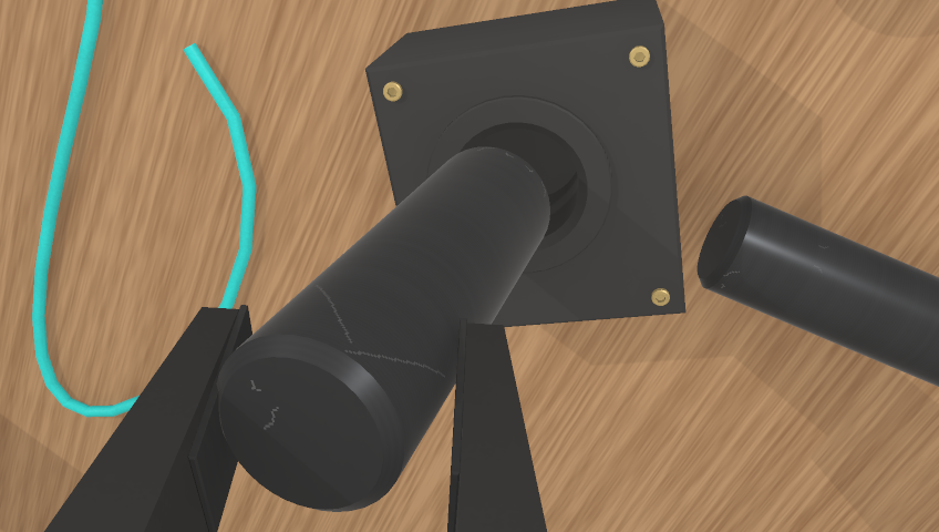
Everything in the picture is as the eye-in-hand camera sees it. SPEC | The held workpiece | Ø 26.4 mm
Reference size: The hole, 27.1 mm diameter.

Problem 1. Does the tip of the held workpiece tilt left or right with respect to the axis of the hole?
right
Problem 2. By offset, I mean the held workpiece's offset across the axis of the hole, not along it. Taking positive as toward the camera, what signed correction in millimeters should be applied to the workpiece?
+1.4 mm
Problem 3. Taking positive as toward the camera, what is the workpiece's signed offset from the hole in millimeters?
-1.4 mm
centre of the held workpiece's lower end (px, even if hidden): (492, 203)
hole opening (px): (517, 190)
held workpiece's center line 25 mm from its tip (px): (456, 247)
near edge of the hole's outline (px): (535, 134)
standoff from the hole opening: 8.5 mm
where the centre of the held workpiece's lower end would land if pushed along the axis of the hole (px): (496, 189)
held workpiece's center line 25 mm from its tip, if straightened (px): (476, 252)
